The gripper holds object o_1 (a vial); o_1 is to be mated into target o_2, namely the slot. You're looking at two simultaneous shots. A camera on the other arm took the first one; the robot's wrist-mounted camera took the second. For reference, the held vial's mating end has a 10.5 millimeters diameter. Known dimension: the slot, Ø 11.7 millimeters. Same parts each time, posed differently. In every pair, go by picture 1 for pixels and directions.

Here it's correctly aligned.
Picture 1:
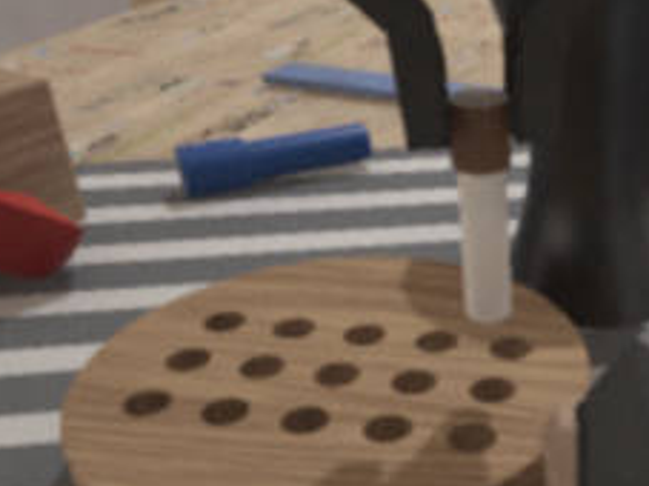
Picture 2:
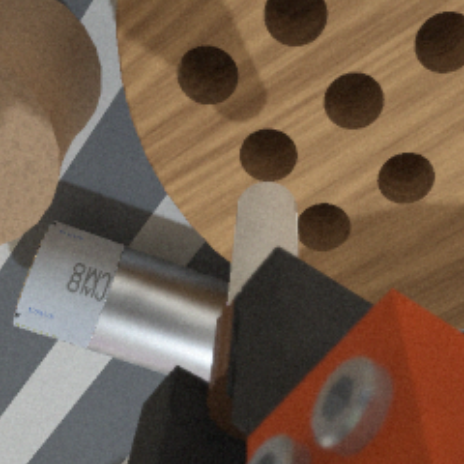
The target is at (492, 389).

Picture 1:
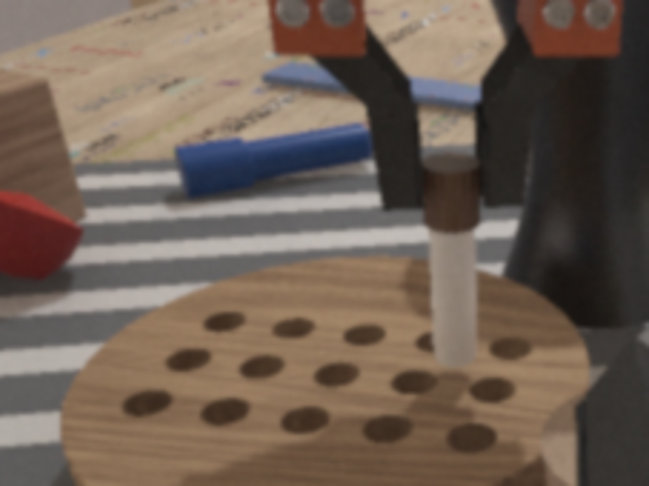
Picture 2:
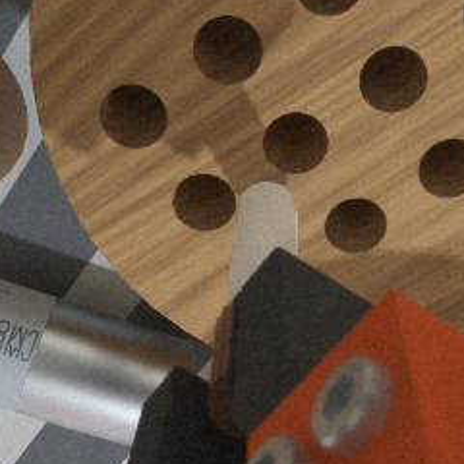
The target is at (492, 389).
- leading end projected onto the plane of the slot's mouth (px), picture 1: (456, 375)

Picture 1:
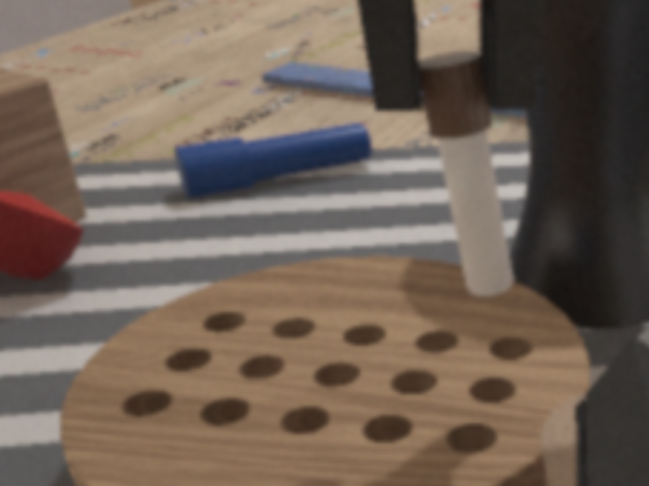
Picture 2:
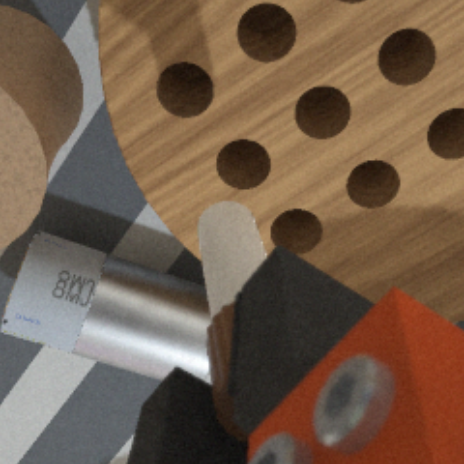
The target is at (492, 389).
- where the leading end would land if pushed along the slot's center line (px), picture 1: (495, 397)
